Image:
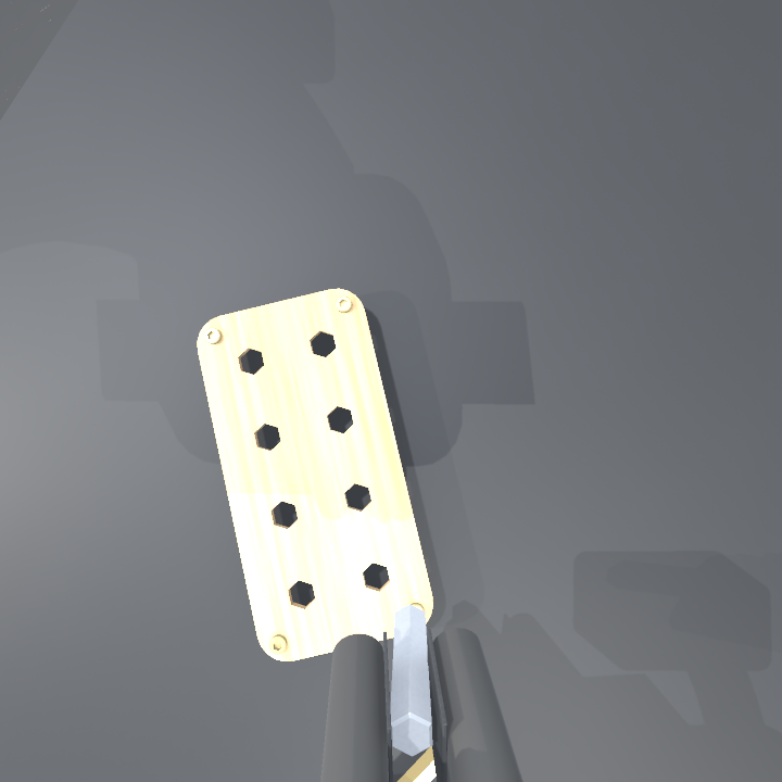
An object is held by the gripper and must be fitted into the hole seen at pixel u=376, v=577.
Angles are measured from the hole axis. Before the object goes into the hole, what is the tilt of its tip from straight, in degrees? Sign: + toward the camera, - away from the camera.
+10°
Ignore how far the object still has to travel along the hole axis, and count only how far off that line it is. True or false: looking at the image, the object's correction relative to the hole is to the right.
False
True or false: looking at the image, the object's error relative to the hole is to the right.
True
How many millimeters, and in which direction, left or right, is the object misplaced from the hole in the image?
9.1 mm, right
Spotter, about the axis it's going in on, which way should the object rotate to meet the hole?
Counterclockwise
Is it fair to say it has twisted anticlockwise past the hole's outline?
No
